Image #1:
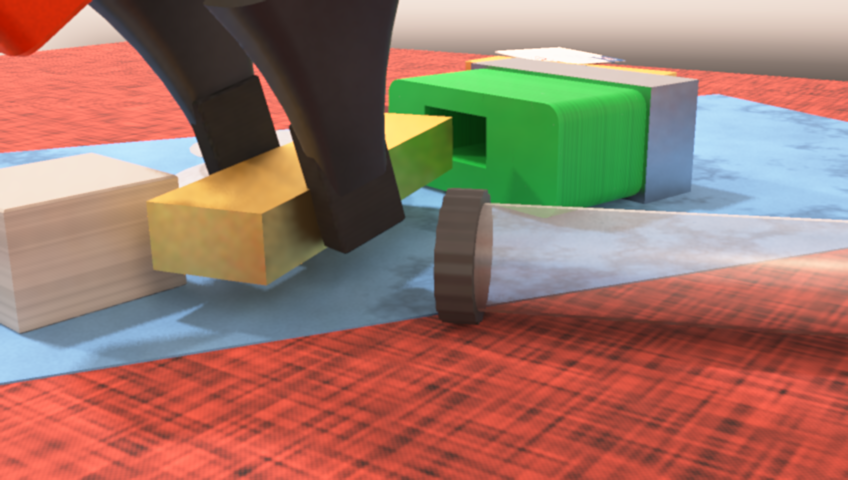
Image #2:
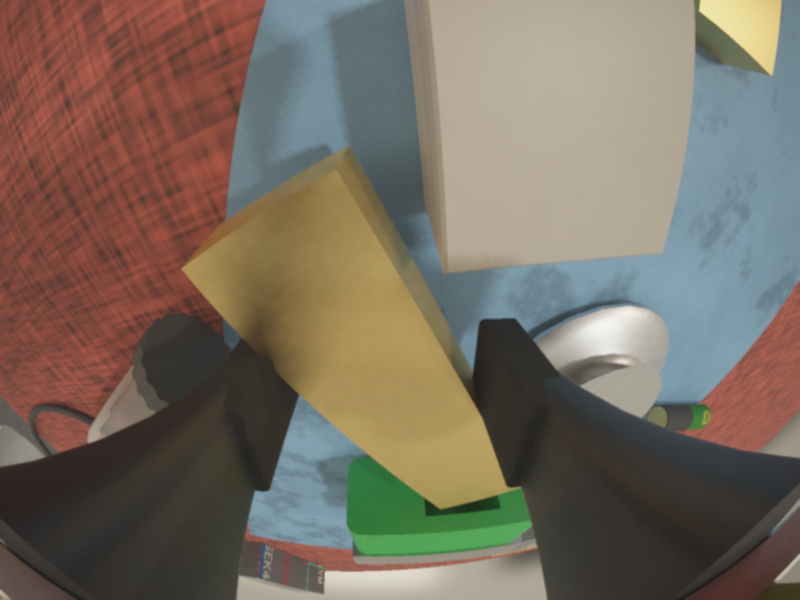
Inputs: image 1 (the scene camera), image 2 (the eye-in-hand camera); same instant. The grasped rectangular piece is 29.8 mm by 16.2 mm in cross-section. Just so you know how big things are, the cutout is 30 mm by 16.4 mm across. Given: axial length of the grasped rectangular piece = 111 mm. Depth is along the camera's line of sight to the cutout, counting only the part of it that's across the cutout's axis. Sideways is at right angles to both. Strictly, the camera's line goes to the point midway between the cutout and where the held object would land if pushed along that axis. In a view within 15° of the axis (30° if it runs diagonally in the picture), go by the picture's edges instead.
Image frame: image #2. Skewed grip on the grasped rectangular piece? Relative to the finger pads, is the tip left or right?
Right

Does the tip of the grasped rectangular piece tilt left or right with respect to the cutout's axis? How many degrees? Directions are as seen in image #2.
23° right
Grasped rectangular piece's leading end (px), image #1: (408, 139)
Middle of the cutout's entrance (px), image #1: (454, 136)
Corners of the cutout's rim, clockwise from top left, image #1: (424, 105), (486, 117), (486, 168), (425, 153)
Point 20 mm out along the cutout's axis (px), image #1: (406, 144)
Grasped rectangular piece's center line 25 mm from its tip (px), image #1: (374, 157)
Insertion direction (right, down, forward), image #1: [0.77, -0.19, 0.61]
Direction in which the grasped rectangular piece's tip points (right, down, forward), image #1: [0.39, -0.29, 0.88]
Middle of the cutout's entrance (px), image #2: (461, 494)
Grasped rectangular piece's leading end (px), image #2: (476, 479)
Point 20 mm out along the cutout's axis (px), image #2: (470, 475)
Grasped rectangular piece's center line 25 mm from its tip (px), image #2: (454, 453)
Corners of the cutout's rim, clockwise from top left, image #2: (422, 479), (493, 473), (500, 508), (425, 516)
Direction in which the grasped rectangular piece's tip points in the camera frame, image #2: [0.44, 0.71, 0.54]
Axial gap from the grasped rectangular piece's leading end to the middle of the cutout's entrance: 17.1 mm
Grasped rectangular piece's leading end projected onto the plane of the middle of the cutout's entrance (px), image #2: (468, 495)
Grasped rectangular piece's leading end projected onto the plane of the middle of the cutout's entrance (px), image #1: (448, 132)

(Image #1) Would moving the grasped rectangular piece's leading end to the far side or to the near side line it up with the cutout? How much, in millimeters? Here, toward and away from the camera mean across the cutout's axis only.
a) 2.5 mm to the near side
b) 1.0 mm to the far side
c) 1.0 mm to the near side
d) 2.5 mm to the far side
a

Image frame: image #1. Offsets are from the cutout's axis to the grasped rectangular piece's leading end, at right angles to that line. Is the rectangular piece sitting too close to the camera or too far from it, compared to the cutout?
Too far

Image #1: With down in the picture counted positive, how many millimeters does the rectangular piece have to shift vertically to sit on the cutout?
1.4 mm

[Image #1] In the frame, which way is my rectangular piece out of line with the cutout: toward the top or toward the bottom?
top

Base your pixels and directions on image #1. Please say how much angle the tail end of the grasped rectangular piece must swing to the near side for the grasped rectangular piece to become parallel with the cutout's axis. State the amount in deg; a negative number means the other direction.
-26

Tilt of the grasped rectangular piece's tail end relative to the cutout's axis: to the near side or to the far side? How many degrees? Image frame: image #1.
26° to the near side
